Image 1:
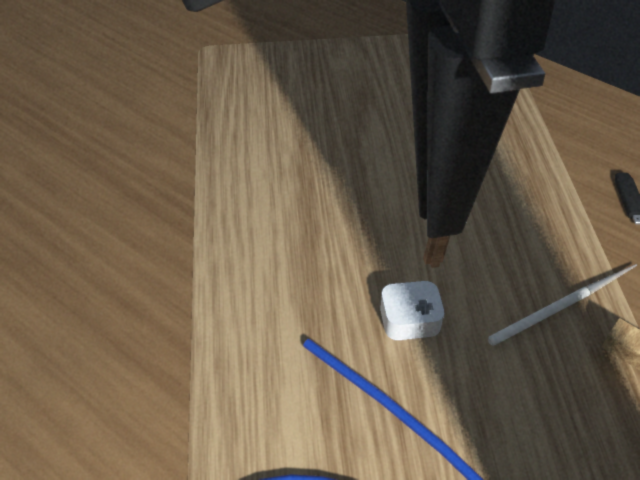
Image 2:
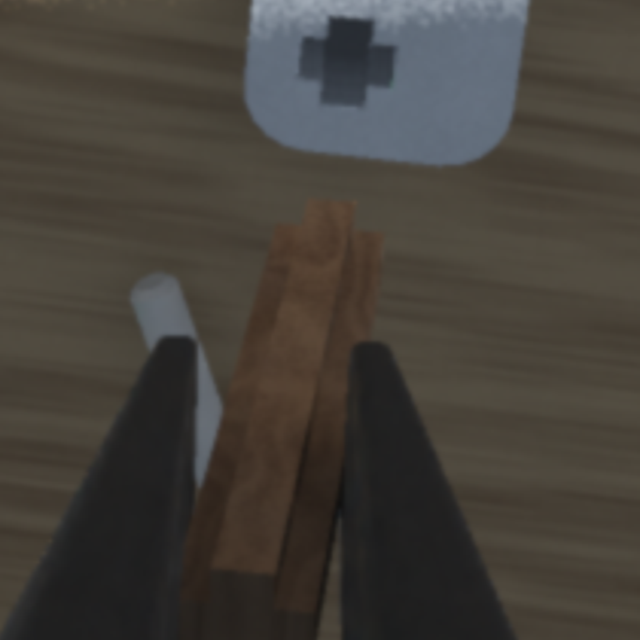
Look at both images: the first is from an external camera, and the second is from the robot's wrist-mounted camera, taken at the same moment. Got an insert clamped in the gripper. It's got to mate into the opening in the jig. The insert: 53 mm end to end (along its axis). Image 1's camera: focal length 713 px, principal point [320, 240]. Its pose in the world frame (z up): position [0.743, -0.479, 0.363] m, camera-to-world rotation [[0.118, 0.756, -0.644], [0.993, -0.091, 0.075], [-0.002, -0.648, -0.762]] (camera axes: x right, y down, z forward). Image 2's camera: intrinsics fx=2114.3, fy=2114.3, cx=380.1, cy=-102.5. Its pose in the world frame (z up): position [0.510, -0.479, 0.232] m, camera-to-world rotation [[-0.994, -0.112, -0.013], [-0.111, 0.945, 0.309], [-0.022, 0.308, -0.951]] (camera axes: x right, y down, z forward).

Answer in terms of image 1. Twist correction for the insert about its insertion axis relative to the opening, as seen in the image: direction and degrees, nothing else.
clockwise 3°
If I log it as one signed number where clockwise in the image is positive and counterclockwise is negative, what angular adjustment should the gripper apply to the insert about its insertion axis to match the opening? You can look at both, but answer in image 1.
3°
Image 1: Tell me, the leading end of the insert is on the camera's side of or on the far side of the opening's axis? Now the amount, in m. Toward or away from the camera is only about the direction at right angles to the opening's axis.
0.0000 m
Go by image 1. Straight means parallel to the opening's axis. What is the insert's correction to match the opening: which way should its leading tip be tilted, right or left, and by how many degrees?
Right, 3 degrees
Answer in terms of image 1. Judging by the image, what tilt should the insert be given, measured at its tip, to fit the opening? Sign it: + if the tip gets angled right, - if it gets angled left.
3°
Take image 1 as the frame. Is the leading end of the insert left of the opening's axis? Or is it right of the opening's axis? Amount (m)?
left, 0.0001 m
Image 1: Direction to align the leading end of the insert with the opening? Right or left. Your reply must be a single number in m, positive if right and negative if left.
0.0001
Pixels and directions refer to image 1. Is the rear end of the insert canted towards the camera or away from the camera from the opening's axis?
towards
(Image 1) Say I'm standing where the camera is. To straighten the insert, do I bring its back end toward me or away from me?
Away
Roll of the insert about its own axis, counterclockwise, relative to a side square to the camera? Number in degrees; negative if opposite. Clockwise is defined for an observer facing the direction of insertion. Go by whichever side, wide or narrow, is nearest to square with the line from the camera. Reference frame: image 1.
28
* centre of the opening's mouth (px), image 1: [424, 306]
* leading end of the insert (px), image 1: [432, 260]
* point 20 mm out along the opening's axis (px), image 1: [428, 286]
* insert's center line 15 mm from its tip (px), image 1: [437, 243]
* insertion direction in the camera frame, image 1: [0.00, 0.65, 0.76]
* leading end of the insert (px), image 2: [329, 249]
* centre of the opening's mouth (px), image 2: [346, 63]
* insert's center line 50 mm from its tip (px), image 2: [247, 604]
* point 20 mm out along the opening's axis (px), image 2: [339, 138]
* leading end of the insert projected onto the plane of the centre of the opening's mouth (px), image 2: [347, 62]
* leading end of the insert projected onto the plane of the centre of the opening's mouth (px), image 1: [424, 306]
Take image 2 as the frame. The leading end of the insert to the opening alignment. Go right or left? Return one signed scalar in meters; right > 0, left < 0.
-0.0001
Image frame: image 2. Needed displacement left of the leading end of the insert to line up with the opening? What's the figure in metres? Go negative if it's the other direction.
0.0001
